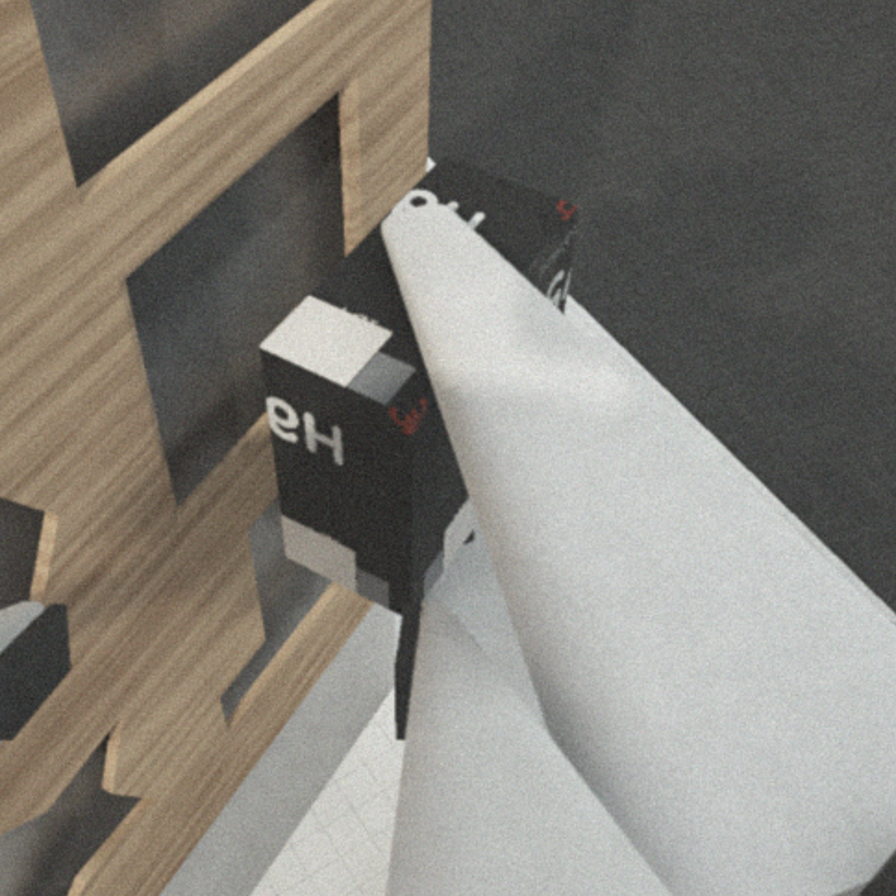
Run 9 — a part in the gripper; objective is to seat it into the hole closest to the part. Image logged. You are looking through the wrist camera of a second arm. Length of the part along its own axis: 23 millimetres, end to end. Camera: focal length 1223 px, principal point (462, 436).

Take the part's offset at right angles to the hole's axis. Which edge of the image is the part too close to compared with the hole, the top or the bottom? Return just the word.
bottom
